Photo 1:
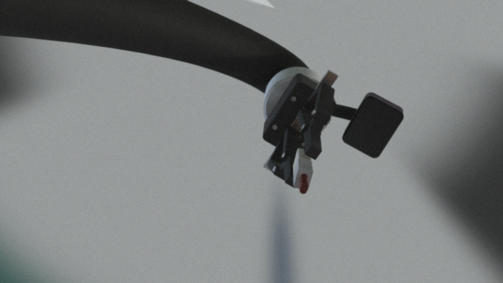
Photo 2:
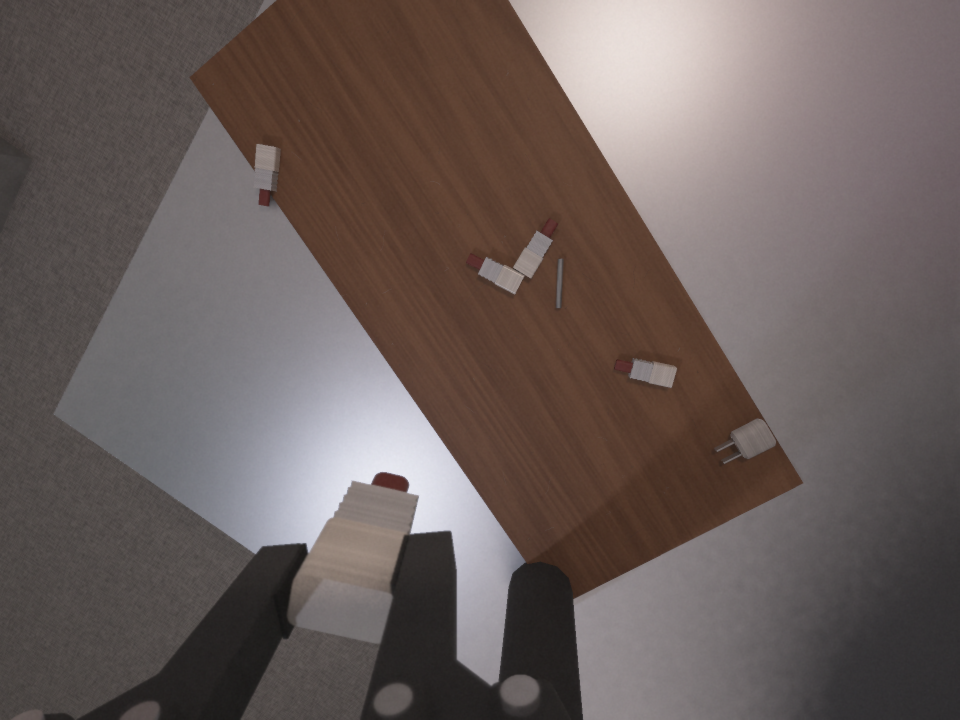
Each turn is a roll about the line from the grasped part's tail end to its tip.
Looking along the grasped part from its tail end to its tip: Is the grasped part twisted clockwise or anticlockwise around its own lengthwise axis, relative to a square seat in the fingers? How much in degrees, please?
19 deg clockwise
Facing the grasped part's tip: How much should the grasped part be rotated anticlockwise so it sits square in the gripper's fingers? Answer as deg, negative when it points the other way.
-19
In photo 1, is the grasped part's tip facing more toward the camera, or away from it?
Toward
